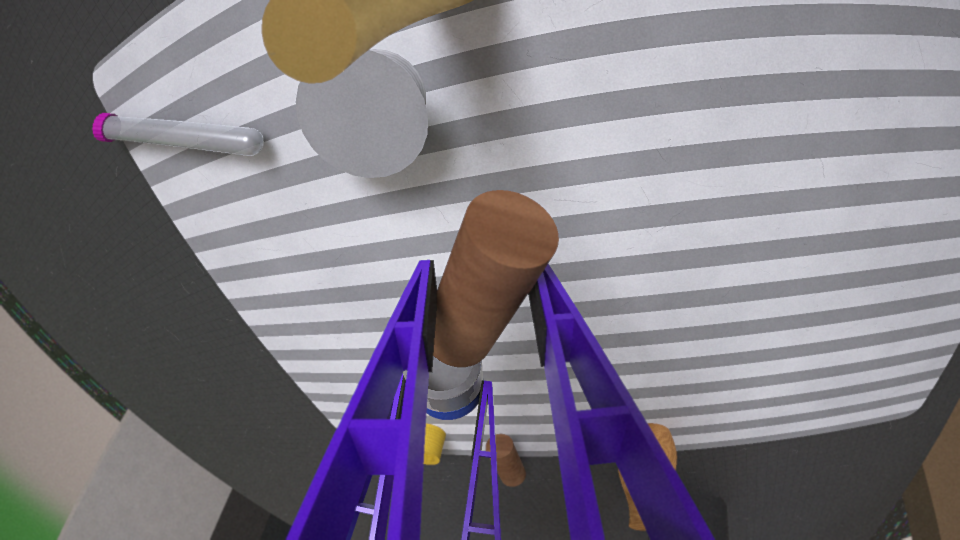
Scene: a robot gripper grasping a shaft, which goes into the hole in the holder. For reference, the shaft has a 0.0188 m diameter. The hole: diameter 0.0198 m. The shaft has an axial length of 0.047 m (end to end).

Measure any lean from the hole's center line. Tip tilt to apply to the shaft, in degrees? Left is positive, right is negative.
-17°
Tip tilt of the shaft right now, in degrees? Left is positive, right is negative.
+17°
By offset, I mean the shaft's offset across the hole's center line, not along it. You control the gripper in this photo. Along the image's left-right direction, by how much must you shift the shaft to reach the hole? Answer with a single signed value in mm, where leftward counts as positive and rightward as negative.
+6.3 mm
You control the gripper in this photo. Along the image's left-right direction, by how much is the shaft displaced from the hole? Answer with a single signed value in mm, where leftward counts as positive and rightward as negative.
-6.3 mm
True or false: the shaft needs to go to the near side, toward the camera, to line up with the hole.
False
